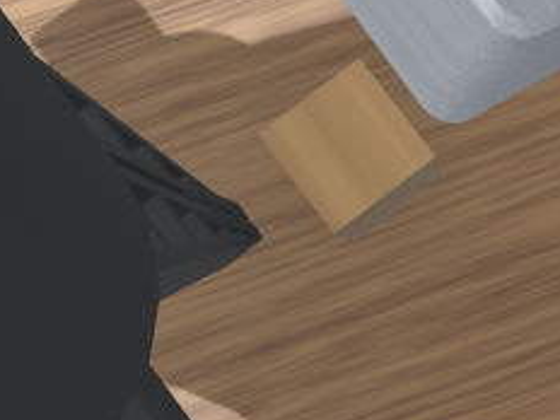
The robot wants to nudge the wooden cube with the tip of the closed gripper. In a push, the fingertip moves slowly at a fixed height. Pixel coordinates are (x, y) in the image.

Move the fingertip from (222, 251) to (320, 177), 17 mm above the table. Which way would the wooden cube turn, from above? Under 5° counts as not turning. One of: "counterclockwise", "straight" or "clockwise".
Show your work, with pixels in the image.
In the image, it goes mostly right.
The center of mass is at (356, 156).
The push's line passes through the center of mass.
Pushing right, through the center of mass, slides it with almost no turn.
Answer: straight
